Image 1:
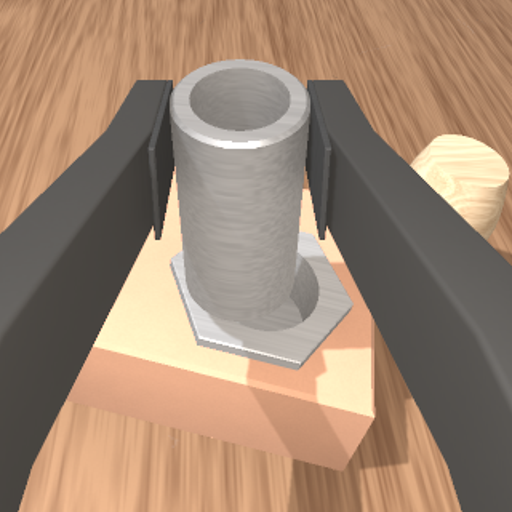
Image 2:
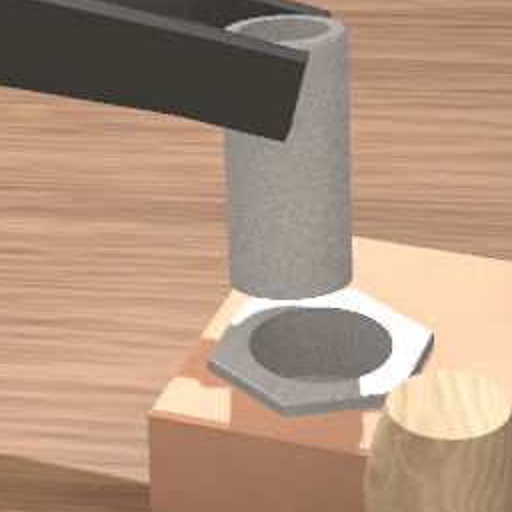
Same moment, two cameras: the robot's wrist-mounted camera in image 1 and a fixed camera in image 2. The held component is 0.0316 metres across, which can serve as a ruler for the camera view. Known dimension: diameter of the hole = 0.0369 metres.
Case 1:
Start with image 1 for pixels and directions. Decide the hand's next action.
Swing the held component's upper end 9° right and 6° to the far side, pivoting on its bottom. Shift the held component 7.0 mm right and 11.1 mm to the far side. Then slide it straight in.
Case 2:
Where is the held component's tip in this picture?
(240, 273)
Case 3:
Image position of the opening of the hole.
(262, 280)
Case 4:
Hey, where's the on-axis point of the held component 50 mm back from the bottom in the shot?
(240, 146)
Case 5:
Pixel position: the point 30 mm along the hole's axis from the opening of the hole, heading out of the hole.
(282, 213)
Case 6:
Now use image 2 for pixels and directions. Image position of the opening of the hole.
(320, 344)
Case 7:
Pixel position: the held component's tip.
(291, 278)
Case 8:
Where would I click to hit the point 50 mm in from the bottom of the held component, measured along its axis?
(285, 88)
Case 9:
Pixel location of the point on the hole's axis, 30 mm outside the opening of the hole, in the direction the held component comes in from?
(322, 241)
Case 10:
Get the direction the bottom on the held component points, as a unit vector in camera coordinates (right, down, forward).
[0.06, 0.91, 0.42]
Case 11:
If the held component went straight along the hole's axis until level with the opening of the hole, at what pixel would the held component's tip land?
(290, 322)
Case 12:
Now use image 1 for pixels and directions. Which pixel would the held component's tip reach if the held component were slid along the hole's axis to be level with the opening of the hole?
(232, 301)
